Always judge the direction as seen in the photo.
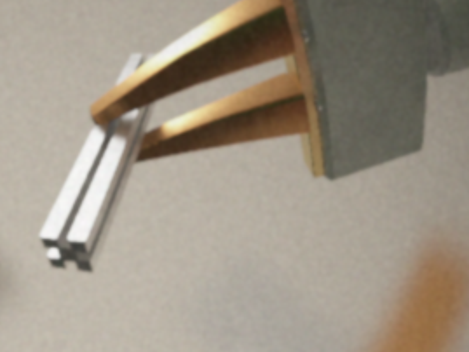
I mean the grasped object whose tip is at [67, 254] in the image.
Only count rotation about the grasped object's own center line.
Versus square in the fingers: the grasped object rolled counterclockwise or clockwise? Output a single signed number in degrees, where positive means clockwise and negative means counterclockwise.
13
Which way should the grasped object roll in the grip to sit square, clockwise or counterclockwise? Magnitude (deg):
13° counterclockwise
